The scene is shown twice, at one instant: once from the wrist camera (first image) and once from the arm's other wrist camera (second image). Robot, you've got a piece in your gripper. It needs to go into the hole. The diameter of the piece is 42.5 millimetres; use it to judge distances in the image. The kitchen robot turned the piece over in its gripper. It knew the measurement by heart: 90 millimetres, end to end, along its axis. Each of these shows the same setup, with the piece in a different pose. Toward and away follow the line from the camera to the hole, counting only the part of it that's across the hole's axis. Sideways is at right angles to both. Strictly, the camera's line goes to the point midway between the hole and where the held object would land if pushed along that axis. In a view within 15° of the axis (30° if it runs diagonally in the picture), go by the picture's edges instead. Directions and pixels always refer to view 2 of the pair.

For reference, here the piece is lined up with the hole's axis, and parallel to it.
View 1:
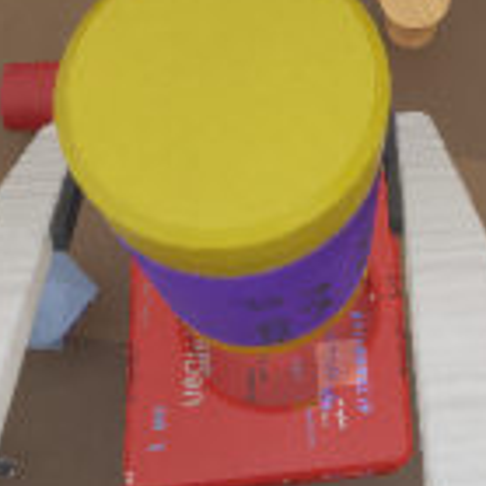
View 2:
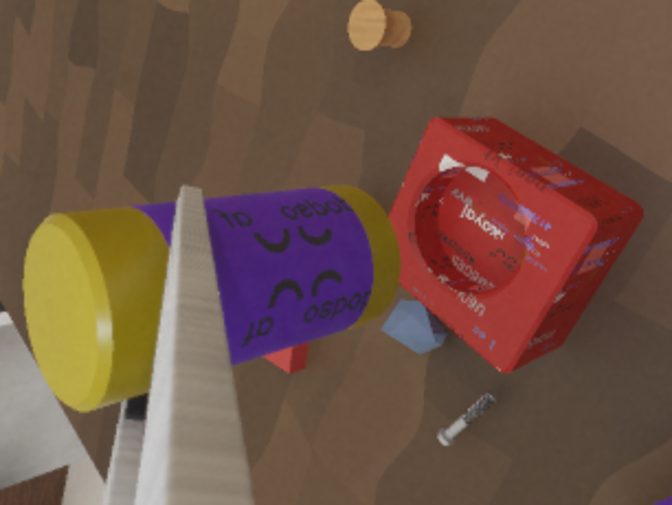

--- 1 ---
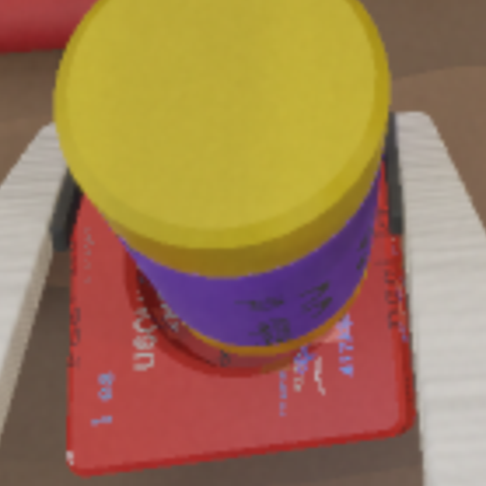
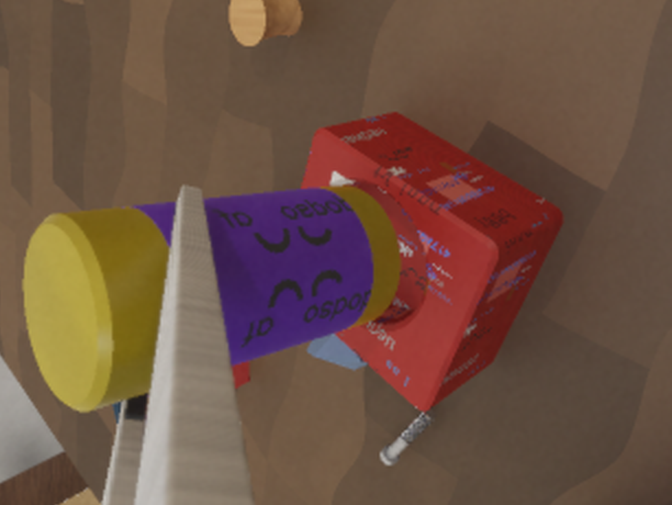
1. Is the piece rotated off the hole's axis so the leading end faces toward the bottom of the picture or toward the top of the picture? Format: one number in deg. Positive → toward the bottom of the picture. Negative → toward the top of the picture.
8
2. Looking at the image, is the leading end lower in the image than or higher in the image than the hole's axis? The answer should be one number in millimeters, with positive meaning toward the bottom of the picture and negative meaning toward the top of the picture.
-2.2
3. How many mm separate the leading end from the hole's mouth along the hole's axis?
10.1 mm
